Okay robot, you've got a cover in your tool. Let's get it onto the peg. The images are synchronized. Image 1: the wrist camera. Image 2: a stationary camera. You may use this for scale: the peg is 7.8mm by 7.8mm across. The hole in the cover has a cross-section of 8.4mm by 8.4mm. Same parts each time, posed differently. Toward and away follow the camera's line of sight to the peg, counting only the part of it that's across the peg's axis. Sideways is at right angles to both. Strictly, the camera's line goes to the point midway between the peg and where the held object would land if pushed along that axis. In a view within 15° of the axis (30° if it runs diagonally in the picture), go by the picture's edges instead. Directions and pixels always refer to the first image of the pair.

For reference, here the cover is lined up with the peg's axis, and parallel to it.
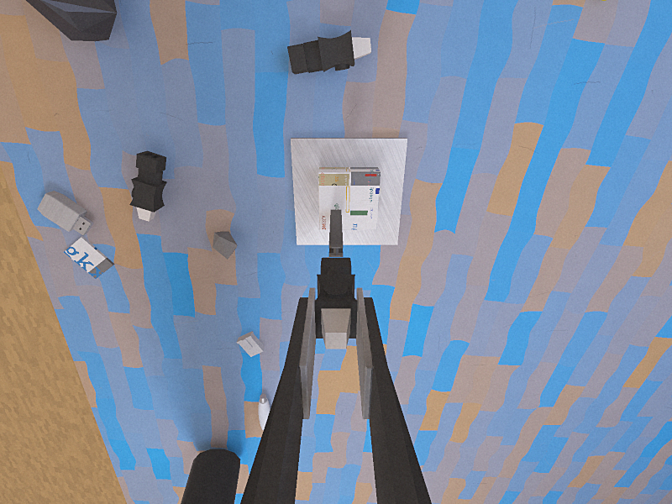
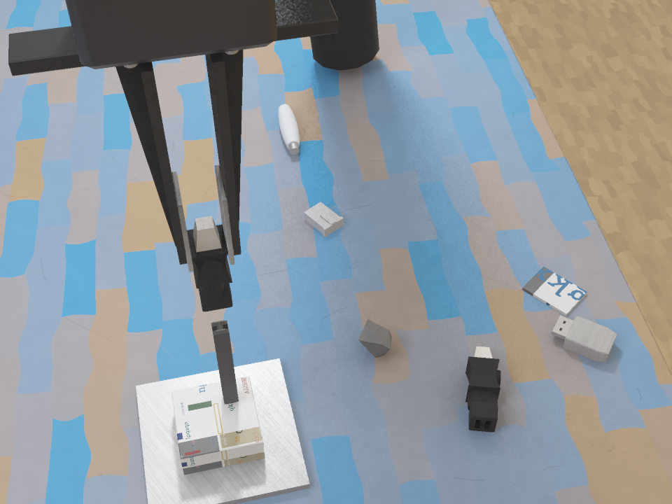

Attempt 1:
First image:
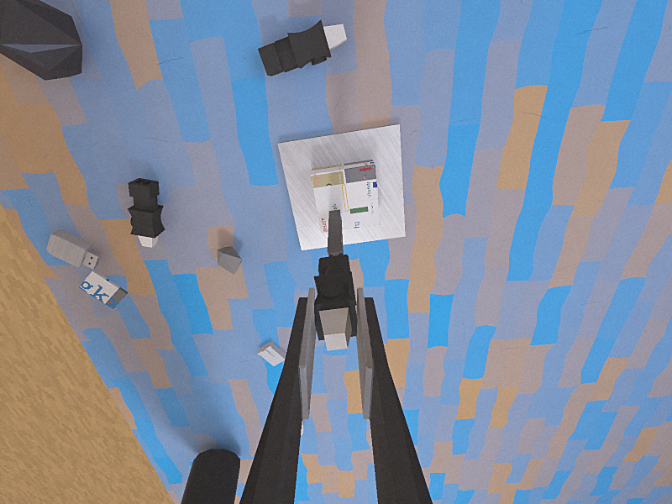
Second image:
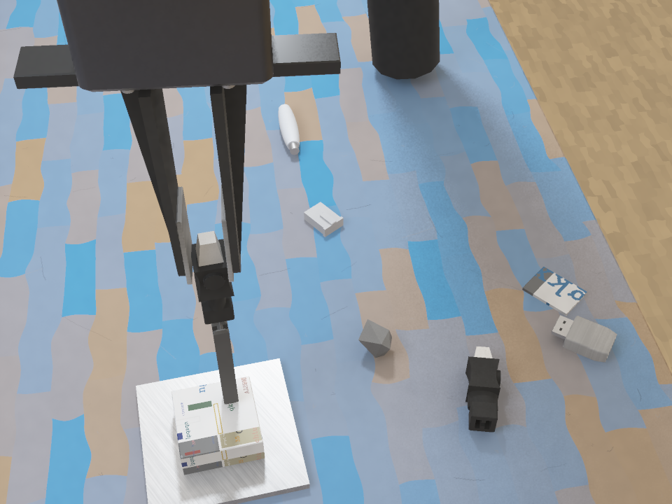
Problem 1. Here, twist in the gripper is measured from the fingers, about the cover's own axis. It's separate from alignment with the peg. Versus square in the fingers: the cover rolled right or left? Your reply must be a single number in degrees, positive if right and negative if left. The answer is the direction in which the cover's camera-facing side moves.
-8
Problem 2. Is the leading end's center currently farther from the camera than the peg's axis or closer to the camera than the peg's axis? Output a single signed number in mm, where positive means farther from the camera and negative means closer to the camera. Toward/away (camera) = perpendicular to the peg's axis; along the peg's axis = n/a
-0.2
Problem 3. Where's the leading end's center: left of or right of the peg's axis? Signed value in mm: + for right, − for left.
-0.1
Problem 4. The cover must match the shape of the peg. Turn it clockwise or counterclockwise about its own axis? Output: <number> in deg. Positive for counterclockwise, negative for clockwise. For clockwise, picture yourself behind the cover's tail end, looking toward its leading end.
0
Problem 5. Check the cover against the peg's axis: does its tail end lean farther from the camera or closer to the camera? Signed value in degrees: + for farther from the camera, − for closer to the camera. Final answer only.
0

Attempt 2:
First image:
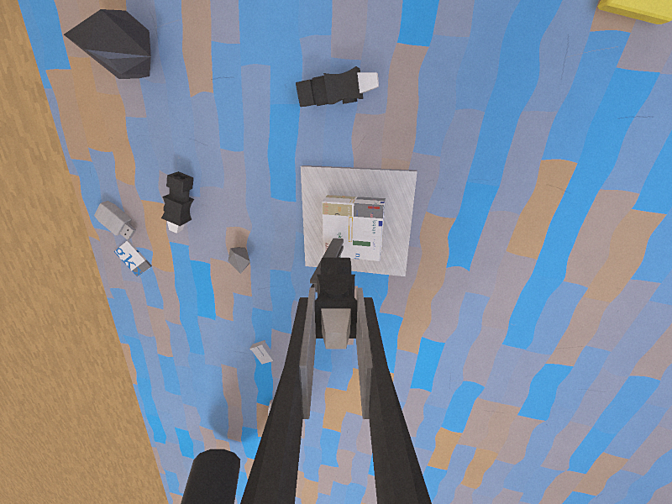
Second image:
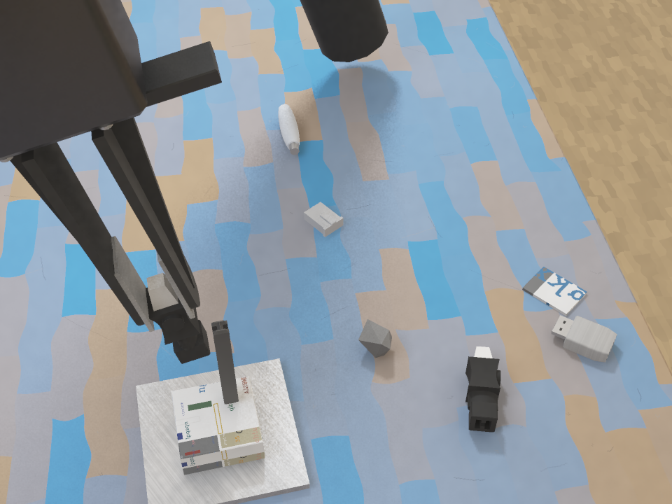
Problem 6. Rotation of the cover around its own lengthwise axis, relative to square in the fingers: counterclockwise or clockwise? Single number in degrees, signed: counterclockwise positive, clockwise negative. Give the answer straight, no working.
0
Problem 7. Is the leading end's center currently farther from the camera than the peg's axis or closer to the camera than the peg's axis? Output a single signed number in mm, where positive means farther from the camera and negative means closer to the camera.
-22.9
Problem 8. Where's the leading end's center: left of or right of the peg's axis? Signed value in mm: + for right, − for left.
5.4
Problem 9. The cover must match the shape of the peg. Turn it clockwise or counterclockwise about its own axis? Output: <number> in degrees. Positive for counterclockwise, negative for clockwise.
0
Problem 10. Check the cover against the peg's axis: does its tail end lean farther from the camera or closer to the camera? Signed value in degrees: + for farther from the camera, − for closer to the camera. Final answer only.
-5

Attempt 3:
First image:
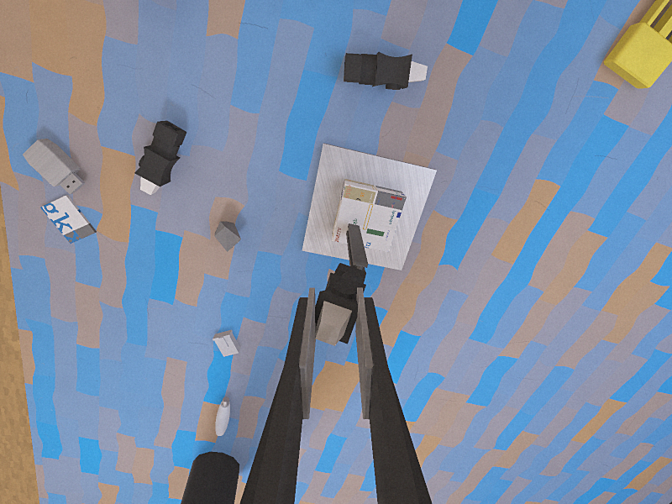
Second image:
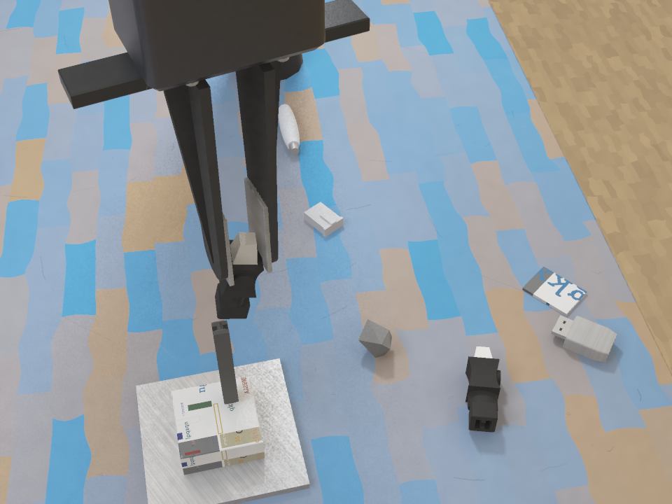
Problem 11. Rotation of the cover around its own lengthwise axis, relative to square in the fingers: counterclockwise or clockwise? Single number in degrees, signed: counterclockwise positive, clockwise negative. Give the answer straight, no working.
-16
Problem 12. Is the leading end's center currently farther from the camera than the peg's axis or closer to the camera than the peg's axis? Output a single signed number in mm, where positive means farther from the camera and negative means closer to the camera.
-2.1
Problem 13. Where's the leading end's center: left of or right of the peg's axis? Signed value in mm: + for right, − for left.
-6.1
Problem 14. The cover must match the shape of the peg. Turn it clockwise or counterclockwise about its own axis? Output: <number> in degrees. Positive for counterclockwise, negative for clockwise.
3
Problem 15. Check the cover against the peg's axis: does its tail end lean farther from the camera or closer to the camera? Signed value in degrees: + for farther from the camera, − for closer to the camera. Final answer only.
-9

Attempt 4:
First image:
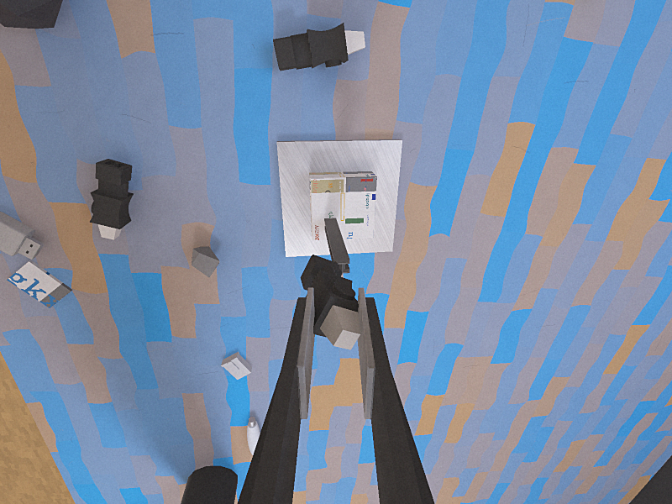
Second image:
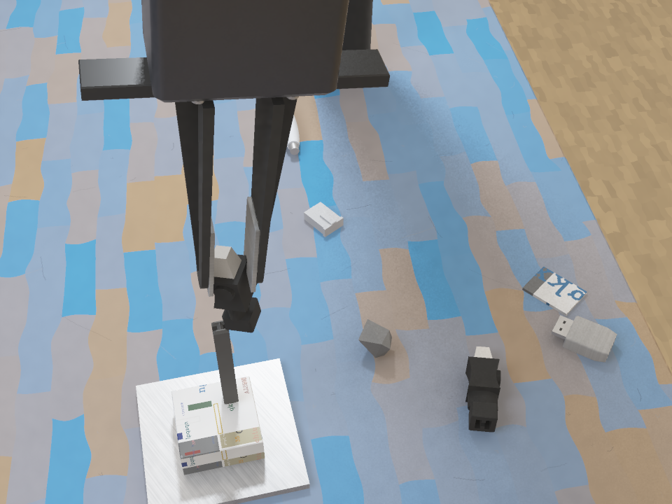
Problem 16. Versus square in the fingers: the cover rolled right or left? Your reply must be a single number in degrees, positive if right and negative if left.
28
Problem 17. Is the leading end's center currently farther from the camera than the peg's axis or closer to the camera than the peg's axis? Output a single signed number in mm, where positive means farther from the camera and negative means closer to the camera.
-2.2
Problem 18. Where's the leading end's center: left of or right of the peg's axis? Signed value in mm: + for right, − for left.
-11.7
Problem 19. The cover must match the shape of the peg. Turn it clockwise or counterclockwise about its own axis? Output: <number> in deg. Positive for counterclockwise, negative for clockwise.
28
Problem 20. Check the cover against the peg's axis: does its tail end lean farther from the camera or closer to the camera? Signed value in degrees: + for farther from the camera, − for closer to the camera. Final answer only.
2

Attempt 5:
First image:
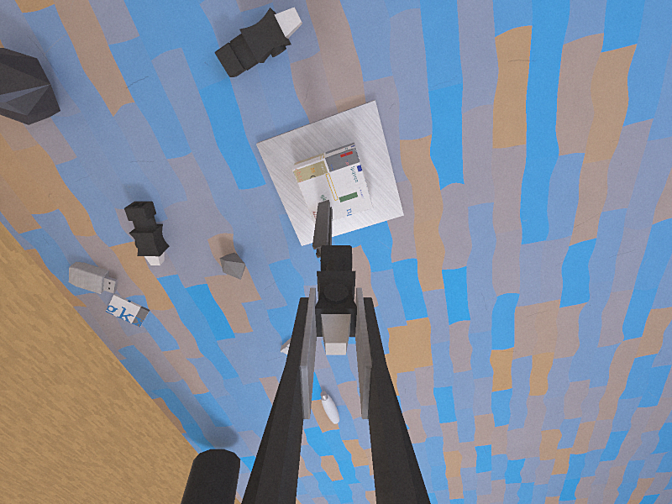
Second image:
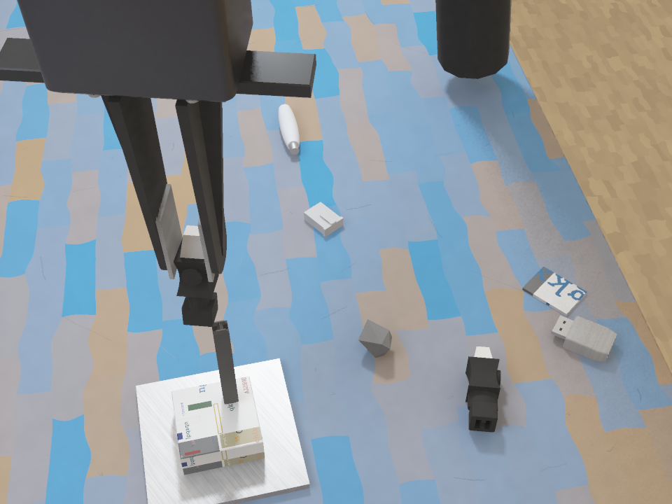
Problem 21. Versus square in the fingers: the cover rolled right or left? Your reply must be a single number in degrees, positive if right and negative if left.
0
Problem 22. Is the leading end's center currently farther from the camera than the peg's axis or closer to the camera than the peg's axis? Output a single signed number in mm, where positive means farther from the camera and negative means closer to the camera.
-3.8
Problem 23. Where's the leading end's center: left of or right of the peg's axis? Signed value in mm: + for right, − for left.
7.3
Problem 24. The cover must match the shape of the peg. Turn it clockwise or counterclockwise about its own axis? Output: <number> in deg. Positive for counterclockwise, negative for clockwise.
19
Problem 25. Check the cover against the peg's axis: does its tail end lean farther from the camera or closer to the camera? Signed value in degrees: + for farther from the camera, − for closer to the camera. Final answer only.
10
